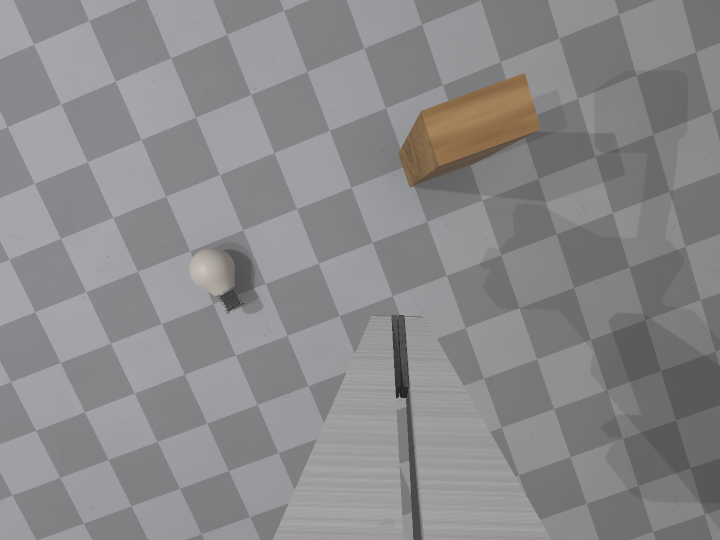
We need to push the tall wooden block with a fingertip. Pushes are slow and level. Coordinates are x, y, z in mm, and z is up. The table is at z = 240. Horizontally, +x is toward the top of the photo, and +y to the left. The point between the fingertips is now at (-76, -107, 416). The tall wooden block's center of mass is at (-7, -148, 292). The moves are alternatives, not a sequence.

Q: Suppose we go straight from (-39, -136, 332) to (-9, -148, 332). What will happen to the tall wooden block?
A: It starts to tip over.

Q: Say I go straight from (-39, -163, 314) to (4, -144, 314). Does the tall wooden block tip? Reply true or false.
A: true

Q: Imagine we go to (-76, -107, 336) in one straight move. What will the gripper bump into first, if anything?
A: Nothing

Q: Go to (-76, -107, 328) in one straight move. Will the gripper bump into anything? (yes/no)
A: no
